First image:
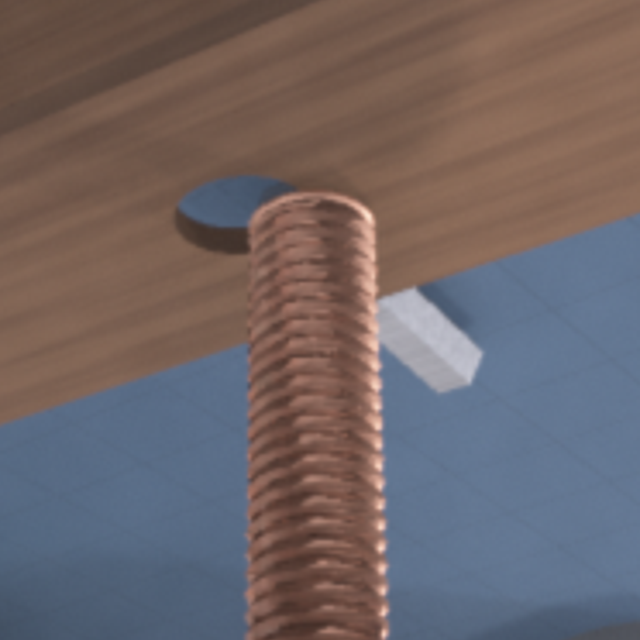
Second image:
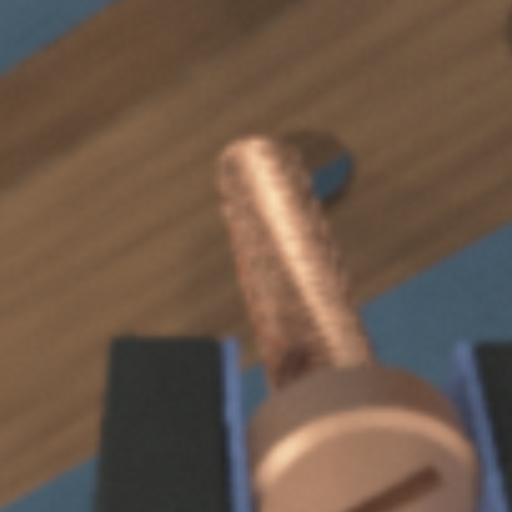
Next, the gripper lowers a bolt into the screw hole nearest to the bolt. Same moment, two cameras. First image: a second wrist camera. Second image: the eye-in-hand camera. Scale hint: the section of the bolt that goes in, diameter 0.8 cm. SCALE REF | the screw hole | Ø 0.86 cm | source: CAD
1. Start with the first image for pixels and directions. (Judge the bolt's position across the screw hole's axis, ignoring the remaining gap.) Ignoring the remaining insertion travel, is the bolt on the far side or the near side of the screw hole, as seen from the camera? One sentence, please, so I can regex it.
It is on the far side.
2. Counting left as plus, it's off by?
-4 mm
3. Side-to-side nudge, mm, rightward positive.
-4 mm
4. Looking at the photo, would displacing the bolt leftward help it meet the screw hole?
Yes
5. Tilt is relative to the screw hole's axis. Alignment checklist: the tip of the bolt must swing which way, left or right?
left
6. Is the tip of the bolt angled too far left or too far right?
Too far right
